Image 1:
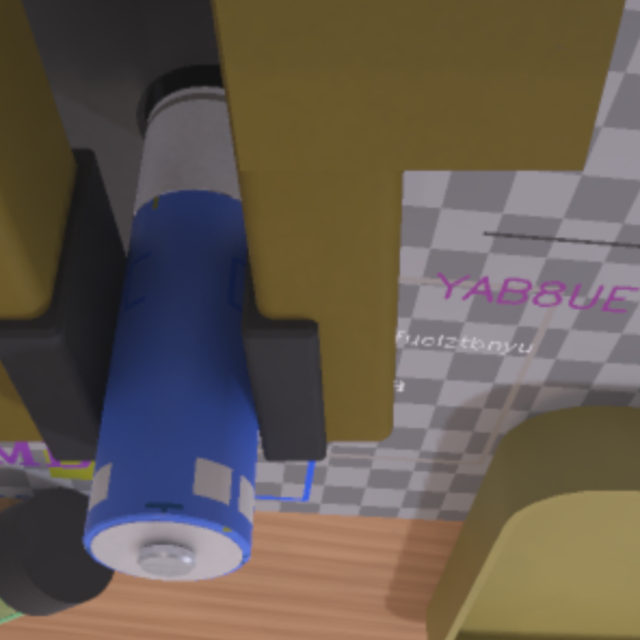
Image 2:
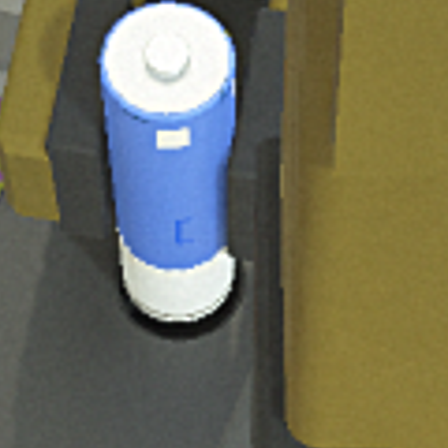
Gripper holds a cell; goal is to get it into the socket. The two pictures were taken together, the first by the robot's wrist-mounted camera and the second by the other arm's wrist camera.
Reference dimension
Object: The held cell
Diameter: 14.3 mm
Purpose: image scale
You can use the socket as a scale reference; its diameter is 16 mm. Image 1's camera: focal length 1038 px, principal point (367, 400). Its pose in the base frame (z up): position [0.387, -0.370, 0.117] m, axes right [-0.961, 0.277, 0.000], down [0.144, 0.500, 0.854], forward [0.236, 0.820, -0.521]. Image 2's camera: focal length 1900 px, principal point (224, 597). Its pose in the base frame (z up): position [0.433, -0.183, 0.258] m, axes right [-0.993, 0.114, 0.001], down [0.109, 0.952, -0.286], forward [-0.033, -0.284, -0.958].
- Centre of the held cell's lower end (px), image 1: (213, 134)
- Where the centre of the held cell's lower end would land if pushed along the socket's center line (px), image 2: (178, 277)
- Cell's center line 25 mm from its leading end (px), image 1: (193, 317)

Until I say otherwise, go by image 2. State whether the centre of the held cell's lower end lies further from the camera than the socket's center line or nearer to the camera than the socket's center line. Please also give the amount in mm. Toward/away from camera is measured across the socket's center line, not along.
Further, 0.3 mm
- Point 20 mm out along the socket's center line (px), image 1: (201, 266)
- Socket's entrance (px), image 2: (179, 279)
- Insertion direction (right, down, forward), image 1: [0.00, -0.85, 0.52]
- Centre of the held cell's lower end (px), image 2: (178, 272)
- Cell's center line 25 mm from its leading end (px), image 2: (173, 177)
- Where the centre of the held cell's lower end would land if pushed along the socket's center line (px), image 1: (214, 124)
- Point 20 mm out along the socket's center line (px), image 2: (176, 206)
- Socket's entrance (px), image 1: (216, 126)
